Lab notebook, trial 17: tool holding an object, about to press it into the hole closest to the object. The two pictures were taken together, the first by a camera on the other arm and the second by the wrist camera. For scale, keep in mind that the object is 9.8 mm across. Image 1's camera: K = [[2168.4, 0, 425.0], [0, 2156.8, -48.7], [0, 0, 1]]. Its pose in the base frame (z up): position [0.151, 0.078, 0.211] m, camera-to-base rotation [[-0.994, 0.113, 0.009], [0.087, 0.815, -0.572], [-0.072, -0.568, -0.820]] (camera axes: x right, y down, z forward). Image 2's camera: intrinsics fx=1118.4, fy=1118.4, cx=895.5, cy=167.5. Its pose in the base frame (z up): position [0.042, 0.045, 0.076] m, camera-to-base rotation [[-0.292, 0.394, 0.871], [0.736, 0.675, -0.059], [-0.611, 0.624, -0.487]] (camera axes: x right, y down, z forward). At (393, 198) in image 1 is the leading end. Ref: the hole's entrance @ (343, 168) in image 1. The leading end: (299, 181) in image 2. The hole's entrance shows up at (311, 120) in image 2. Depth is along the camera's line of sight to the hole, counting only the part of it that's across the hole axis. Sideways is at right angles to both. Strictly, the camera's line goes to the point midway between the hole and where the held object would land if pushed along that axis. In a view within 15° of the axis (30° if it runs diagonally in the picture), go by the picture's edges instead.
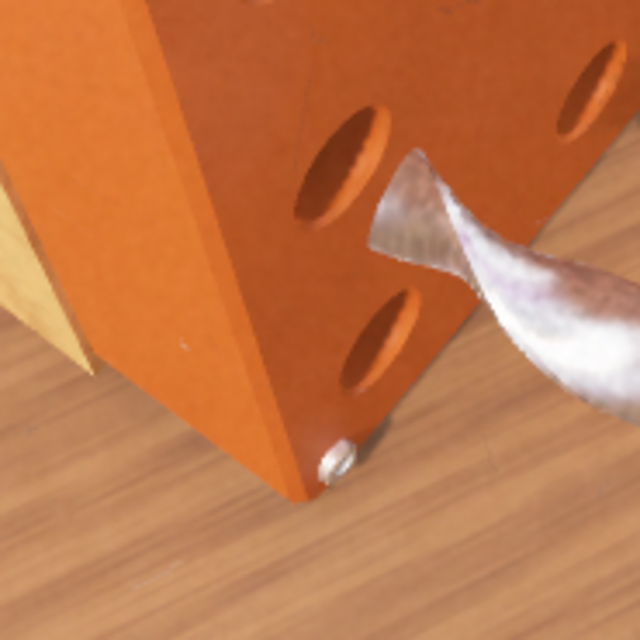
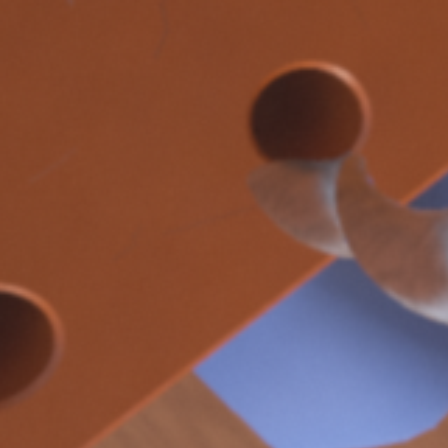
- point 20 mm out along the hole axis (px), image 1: (535, 297)
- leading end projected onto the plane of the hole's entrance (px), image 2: (273, 168)
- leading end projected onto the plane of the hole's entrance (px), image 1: (320, 150)
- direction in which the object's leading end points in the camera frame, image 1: [-0.79, -0.48, 0.40]
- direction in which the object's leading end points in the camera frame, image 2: [-0.72, -0.17, 0.68]
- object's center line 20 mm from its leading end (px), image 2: (380, 222)
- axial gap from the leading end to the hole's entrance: 7.6 mm
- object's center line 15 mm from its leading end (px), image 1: (545, 299)
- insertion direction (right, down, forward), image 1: [-0.78, -0.48, 0.40]

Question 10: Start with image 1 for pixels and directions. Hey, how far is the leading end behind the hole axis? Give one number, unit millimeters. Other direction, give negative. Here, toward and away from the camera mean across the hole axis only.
-6.2

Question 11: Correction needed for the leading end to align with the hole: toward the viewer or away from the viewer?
away
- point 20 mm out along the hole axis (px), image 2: (387, 151)

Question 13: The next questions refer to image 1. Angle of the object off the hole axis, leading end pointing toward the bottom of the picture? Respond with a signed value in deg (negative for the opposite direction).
0

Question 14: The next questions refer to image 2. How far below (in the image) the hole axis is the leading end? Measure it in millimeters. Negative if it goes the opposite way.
+6.1

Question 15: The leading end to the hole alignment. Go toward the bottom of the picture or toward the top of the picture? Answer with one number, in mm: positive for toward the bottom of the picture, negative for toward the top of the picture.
-6.1

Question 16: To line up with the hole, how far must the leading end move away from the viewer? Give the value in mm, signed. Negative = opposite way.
+0.8

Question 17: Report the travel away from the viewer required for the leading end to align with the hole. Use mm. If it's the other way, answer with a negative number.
+0.8
